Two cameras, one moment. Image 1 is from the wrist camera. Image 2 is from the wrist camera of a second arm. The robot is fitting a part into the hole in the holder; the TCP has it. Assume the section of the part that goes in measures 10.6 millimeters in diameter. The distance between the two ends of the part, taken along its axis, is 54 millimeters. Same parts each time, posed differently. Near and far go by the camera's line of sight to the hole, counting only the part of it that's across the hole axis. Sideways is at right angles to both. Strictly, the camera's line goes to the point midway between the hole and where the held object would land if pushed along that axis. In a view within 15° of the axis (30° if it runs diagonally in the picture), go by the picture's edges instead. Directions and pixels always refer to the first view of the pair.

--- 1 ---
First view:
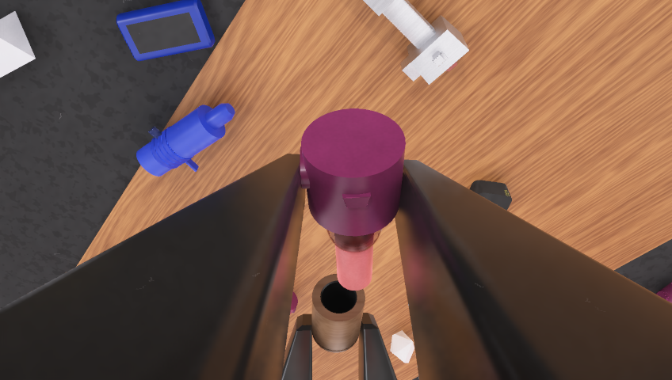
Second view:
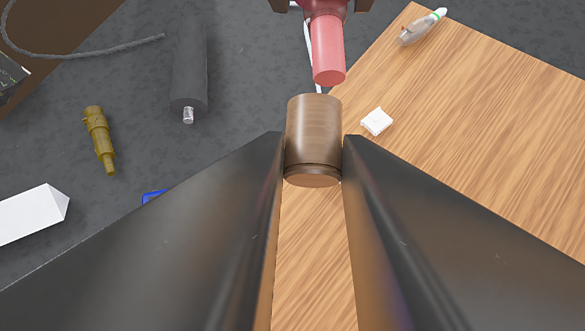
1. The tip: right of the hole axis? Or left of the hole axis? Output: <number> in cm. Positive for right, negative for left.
0.4

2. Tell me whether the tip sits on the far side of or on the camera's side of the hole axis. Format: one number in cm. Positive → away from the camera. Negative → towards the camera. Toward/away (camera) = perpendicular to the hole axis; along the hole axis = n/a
0.2

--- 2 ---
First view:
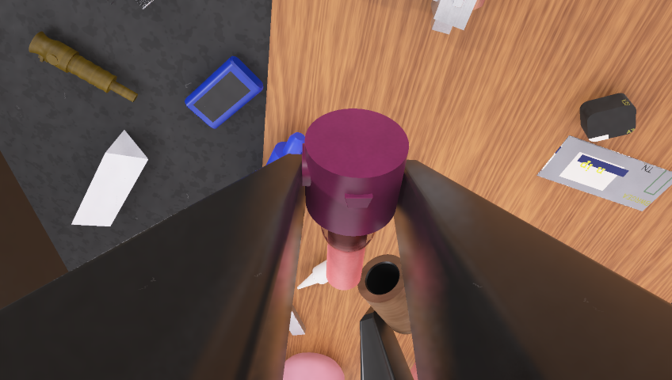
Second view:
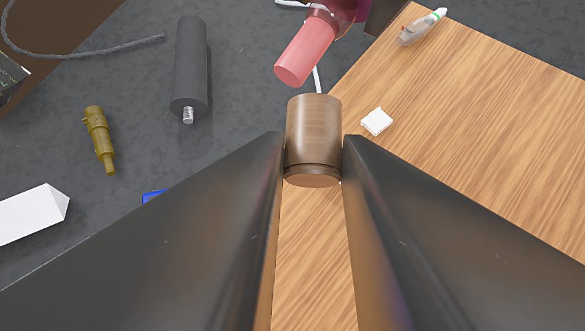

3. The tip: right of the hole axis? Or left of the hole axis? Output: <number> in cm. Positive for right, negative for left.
-0.9

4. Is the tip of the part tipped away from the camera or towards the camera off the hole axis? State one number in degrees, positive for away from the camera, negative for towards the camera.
17

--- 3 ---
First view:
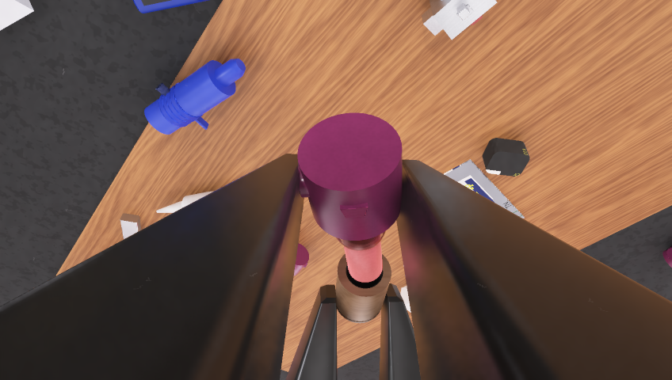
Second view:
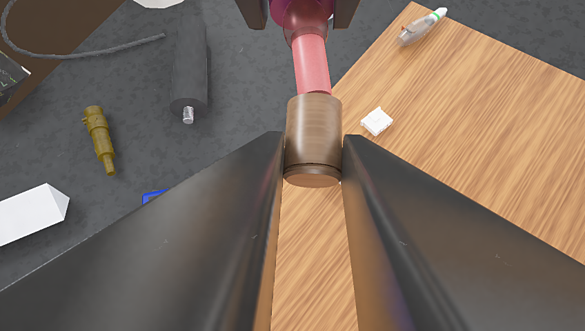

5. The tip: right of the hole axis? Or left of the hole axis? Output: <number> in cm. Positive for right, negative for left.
0.0

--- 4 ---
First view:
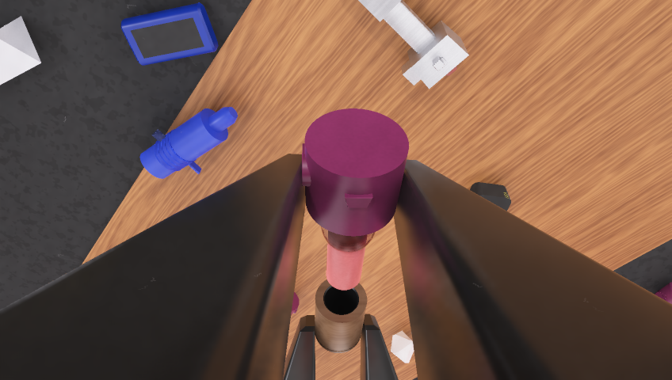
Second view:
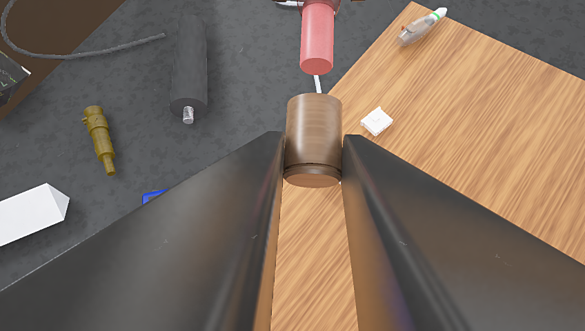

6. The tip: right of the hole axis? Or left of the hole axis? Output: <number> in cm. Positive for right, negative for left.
0.0

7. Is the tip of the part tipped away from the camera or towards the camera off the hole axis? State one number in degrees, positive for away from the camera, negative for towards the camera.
0

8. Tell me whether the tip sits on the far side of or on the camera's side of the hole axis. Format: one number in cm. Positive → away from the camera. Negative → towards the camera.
0.0

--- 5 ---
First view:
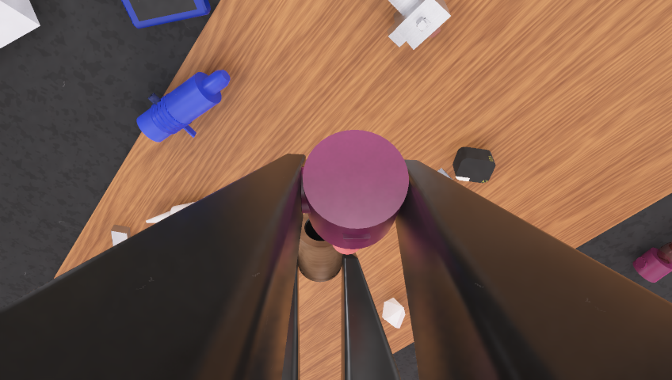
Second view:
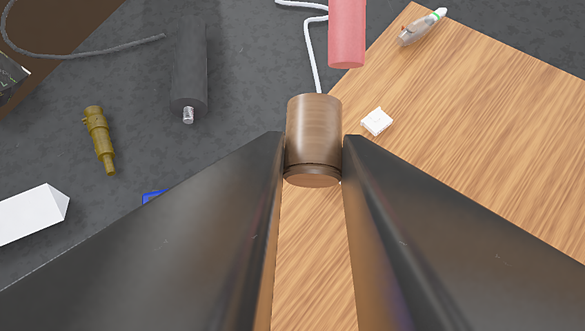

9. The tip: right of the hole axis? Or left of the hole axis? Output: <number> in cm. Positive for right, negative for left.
0.9

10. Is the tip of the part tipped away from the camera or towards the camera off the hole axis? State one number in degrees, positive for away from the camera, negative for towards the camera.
21

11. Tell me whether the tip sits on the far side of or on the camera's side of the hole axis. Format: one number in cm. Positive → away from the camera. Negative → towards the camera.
-1.0
